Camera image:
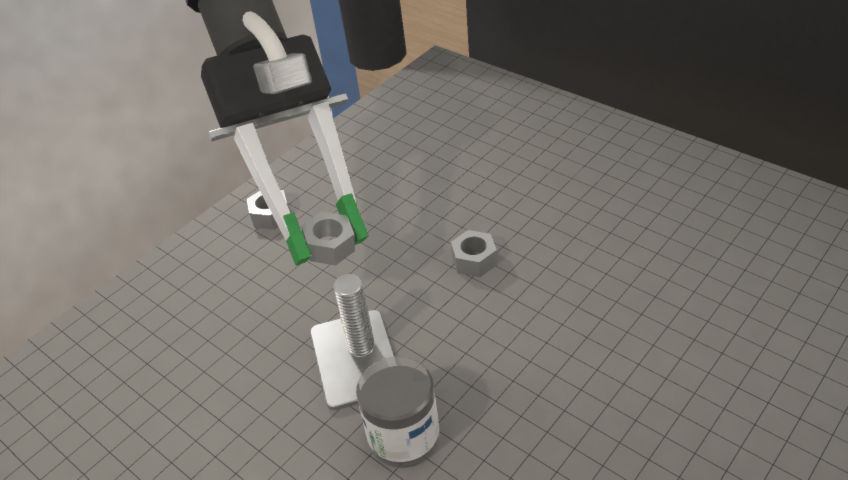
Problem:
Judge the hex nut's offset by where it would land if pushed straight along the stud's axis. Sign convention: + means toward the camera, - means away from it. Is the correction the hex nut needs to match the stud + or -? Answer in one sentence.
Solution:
The correction is +.

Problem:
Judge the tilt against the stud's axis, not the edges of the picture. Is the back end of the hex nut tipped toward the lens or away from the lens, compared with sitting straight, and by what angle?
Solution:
Toward the lens, 3°

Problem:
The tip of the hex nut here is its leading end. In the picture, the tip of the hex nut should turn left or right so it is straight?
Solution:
right

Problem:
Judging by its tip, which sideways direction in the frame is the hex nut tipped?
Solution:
Left

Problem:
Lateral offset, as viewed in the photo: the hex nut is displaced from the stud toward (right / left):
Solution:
Left

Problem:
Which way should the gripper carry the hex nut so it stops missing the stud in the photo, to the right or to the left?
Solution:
It should carry it to the right.

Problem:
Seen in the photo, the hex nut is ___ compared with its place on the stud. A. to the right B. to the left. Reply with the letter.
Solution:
B
